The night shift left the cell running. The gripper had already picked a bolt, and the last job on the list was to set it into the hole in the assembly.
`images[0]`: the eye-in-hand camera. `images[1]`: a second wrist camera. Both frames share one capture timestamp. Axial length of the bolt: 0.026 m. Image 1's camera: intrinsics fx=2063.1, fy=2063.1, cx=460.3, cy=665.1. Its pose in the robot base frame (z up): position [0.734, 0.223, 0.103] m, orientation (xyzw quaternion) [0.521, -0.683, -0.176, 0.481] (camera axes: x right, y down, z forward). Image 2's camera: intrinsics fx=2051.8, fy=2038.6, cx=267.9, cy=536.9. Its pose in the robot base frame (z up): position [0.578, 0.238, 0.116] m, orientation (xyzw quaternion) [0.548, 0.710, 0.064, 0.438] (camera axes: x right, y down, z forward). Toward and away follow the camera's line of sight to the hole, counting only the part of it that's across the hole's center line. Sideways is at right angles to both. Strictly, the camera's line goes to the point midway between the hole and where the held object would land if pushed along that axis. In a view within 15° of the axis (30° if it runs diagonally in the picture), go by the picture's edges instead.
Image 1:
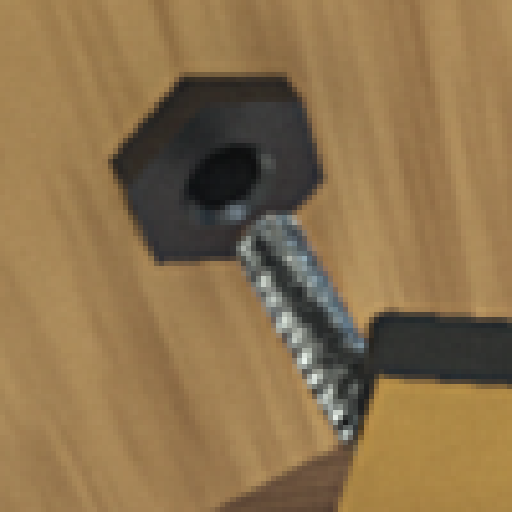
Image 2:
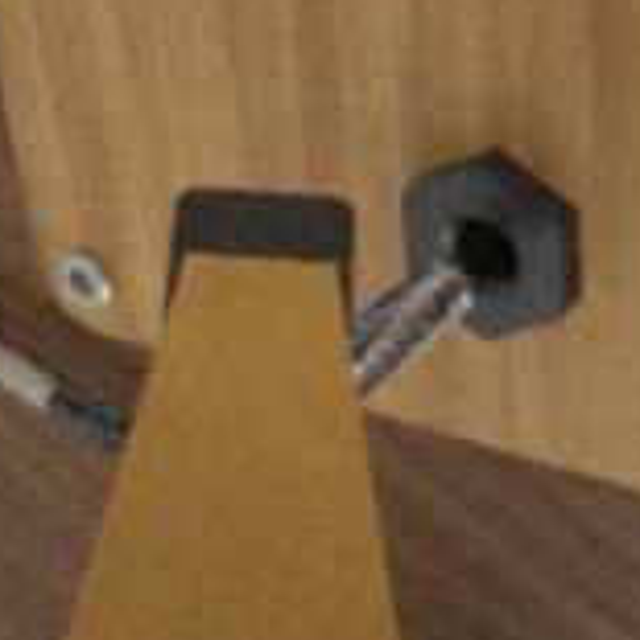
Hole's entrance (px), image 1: [229, 185]
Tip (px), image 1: [265, 237]
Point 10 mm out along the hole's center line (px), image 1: [307, 303]
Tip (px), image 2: [441, 291]
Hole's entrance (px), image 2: [480, 256]
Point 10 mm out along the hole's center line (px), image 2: [395, 340]
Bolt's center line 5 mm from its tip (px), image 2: [401, 323]
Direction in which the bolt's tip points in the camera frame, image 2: [0.53, -0.45, 0.72]
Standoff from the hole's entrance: 4.5 mm
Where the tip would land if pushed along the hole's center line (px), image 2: [478, 255]
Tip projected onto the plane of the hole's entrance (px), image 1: [230, 185]

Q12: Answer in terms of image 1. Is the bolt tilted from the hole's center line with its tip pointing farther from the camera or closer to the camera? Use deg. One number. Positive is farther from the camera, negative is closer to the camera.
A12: -8.7

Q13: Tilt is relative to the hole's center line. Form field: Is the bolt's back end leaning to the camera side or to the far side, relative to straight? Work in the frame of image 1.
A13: The back end leans 8.7° to the far side.

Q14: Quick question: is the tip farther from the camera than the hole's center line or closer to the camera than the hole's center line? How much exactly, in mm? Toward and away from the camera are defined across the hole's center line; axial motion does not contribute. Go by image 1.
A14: 0.1 mm farther
